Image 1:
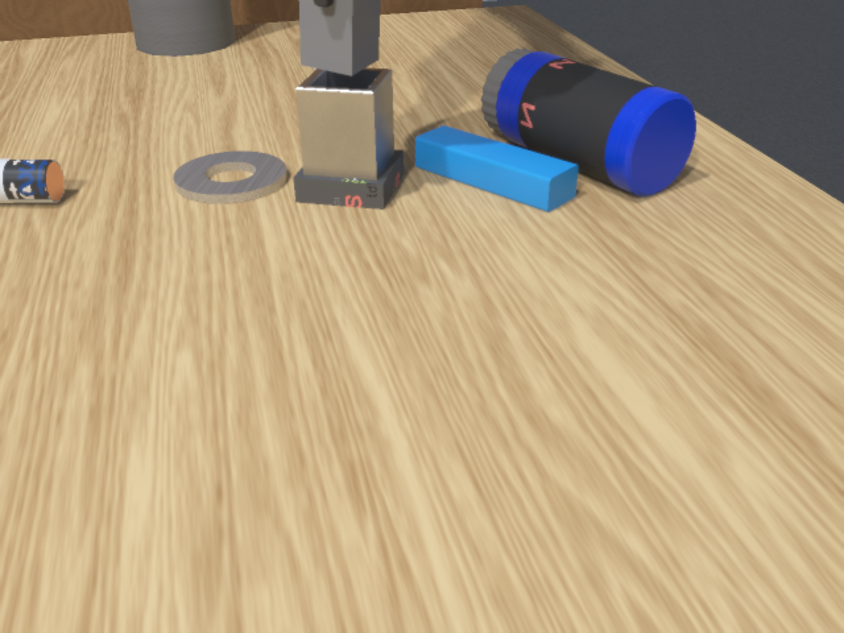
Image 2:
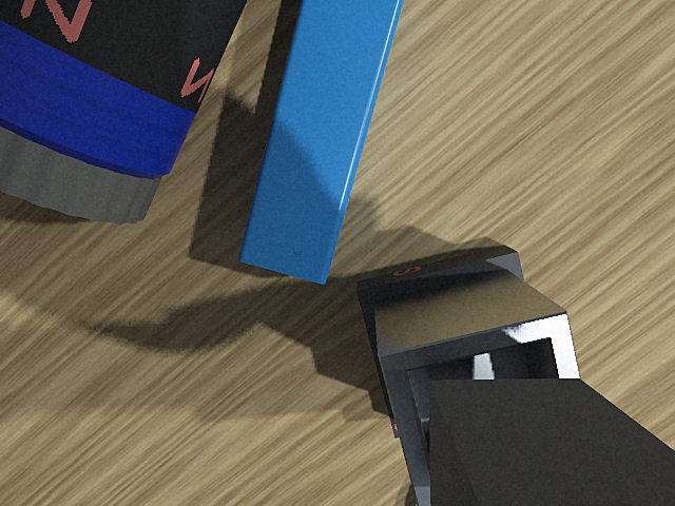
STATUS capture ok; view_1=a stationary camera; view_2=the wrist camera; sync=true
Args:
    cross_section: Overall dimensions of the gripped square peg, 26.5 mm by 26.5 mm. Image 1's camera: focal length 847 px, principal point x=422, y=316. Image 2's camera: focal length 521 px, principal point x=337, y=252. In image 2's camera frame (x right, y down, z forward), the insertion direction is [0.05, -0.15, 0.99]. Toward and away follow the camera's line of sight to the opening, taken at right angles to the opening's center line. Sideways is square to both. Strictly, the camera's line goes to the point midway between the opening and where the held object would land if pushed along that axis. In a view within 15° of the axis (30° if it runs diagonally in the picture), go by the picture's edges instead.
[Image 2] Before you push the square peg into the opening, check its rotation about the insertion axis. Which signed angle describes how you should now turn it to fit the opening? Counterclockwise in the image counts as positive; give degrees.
+13°
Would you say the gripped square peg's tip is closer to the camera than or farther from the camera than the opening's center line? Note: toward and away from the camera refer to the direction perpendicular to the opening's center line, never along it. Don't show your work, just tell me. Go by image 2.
Farther
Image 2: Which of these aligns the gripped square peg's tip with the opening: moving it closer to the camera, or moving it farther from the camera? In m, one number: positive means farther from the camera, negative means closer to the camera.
-0.002
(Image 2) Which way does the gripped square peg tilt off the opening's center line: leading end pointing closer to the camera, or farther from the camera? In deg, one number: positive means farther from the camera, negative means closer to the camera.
4
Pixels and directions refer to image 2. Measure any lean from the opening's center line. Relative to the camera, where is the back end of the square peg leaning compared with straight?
Toward the camera
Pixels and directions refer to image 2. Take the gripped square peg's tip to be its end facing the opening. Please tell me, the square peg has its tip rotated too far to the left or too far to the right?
Too far to the left.
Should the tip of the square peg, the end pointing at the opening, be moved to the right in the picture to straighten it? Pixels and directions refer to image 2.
Yes
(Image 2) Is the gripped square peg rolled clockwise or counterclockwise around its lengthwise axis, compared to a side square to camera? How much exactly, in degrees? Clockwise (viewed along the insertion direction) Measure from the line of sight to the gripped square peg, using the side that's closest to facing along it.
30° clockwise
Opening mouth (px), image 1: x=345, y=78
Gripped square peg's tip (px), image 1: x=340, y=62
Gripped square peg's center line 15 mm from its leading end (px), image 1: x=340, y=29
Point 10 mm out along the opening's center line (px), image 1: x=344, y=56
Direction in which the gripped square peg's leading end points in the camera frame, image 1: [-0.06, 0.82, 0.57]
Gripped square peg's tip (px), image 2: x=503, y=450
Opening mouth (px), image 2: x=491, y=421
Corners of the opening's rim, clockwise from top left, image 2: x=407, y=372, x=547, y=340, x=575, y=469, x=439, y=497
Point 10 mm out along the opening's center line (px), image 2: x=505, y=448
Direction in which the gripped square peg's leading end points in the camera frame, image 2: [0.05, -0.08, 1.00]
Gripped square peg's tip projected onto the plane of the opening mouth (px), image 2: x=494, y=431
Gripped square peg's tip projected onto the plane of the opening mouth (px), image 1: x=341, y=77
